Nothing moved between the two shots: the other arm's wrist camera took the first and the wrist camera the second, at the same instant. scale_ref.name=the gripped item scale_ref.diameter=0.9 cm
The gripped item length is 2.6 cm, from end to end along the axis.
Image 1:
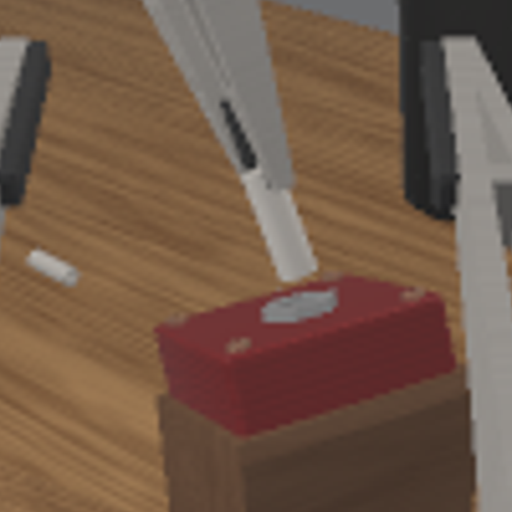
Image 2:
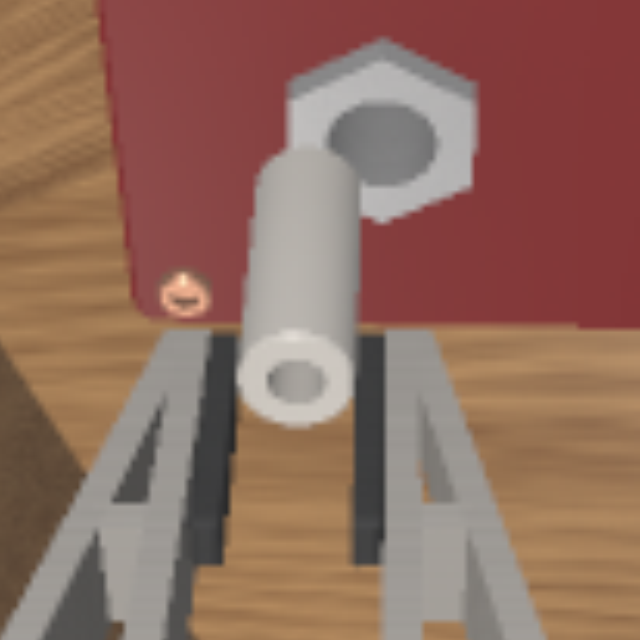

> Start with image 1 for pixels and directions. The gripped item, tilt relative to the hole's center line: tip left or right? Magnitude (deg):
8° right

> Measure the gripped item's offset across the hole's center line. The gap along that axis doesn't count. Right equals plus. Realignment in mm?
-1 mm

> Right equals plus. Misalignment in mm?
1 mm

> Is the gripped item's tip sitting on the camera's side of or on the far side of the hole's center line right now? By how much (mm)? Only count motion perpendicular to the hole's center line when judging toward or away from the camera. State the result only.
6 mm to the camera's side

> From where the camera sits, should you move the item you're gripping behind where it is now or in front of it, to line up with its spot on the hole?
Behind

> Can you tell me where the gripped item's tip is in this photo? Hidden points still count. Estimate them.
[299, 274]

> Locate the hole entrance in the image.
[298, 300]

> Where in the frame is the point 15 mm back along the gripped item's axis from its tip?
[276, 214]

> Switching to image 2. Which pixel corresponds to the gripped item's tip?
[308, 192]

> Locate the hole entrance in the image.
[382, 144]

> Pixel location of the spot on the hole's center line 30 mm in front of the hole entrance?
[376, 394]

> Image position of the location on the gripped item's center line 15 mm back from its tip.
[302, 294]

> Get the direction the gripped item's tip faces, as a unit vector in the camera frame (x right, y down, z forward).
[0.00, -0.64, 0.77]

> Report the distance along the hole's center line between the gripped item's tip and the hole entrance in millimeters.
7 mm

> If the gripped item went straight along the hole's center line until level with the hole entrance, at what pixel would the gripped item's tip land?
[312, 137]

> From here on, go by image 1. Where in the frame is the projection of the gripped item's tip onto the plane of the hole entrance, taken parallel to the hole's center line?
[305, 304]

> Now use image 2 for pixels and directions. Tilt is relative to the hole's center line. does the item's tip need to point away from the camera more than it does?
no

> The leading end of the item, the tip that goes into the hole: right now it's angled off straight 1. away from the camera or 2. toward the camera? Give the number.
1
